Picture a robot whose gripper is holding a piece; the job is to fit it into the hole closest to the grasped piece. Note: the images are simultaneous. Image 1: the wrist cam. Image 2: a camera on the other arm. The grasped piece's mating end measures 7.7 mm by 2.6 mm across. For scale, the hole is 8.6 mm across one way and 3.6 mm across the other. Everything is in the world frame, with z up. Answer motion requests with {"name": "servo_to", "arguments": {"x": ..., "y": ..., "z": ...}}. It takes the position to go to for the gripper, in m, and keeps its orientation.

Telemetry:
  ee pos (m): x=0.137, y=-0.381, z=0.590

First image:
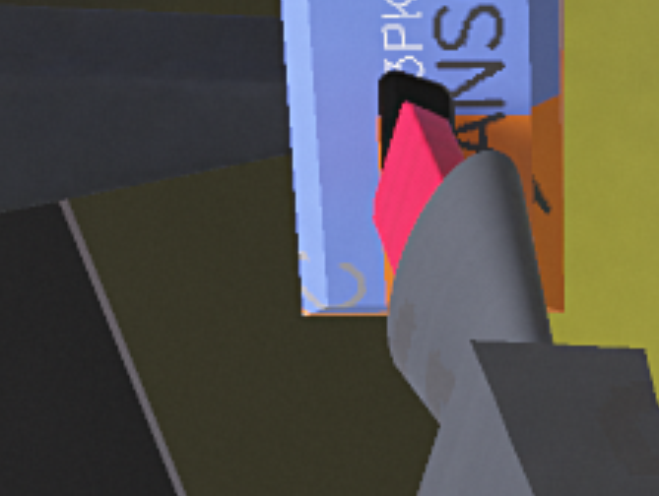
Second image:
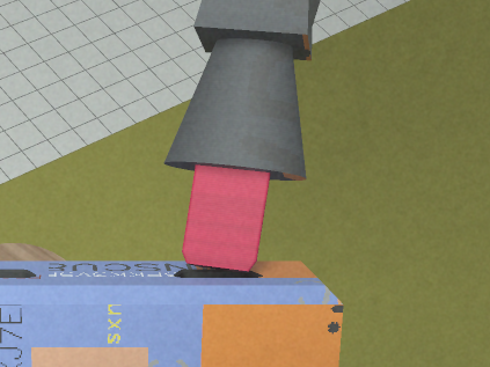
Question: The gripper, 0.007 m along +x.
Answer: {"name": "servo_to", "arguments": {"x": 0.144, "y": -0.381, "z": 0.590}}
